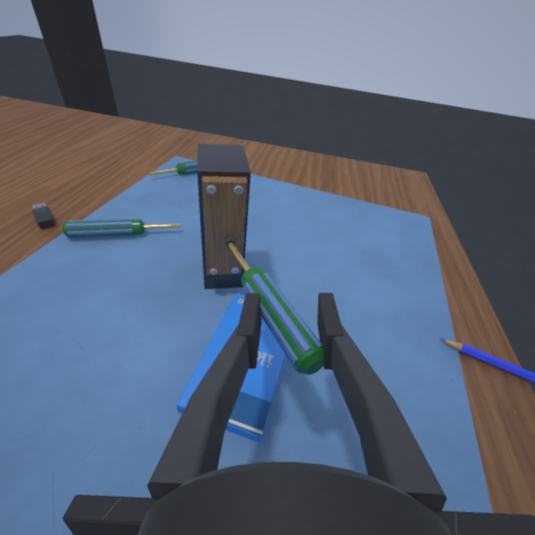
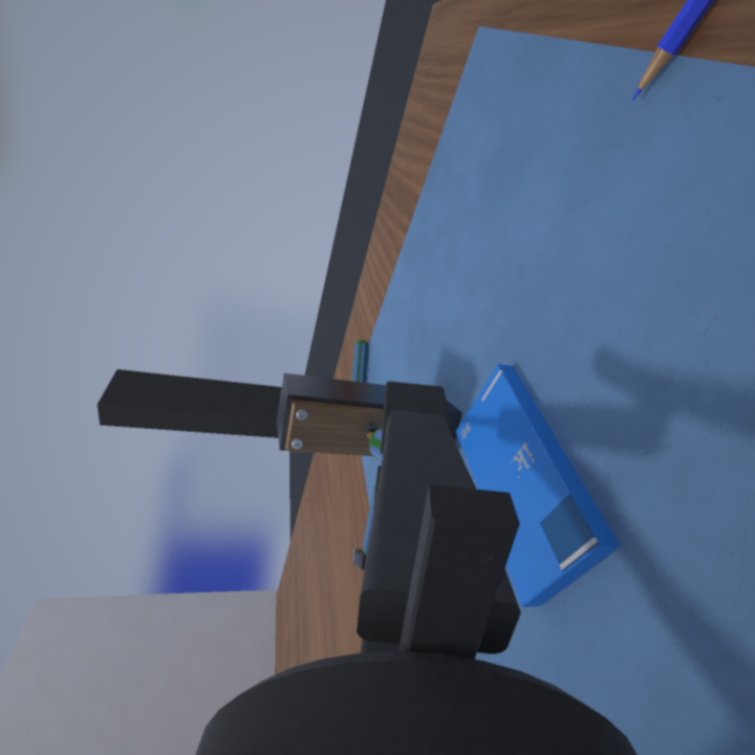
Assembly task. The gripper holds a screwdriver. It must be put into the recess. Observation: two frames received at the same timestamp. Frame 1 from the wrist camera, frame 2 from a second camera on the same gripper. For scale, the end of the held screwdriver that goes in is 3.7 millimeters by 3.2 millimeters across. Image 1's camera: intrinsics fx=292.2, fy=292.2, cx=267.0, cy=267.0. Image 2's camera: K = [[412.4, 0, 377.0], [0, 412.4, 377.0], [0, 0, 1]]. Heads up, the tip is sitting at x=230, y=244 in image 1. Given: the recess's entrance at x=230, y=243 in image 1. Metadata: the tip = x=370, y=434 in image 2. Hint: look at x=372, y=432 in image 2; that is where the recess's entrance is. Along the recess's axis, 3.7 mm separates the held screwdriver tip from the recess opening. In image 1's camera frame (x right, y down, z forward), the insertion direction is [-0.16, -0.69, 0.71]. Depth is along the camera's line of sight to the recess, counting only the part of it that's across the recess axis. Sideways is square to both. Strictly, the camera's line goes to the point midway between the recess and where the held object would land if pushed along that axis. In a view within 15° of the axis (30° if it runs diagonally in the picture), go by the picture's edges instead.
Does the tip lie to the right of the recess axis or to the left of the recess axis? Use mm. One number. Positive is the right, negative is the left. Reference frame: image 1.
-0.1
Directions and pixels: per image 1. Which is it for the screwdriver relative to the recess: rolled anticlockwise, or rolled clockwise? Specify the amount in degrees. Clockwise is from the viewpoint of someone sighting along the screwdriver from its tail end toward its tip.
Can't tell exactly from this view: probably between 16.0° clockwise and 25.0° anticlockwise. I'd look again from closer, or from another side.
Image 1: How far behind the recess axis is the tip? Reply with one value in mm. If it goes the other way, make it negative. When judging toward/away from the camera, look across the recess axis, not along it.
-2.3
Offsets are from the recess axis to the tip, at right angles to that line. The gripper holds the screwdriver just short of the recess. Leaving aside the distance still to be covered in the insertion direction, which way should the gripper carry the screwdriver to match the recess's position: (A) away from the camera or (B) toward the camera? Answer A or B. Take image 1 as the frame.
A
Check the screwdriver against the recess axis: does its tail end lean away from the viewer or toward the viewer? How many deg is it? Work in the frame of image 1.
4.4° toward
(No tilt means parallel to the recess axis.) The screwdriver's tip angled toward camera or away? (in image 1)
away
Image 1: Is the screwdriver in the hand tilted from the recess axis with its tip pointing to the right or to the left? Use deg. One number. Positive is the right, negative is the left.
-17.0
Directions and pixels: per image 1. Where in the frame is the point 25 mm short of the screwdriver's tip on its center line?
x=244, y=264
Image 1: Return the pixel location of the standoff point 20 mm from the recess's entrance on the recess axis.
x=232, y=262
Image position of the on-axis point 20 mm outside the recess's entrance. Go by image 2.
x=382, y=447
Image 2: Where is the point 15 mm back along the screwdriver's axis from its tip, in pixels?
x=375, y=438
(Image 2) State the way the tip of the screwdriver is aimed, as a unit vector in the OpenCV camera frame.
[-0.20, 0.02, 0.98]
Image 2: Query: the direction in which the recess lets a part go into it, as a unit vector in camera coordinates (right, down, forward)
[-0.26, -0.27, 0.93]
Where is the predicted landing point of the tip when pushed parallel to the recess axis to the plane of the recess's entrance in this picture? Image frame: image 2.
x=368, y=432
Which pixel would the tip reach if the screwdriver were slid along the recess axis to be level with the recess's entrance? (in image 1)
x=229, y=241
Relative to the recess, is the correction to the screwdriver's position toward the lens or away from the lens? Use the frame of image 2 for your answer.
Away from the lens
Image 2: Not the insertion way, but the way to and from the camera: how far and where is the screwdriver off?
1.2 mm too close to the camera
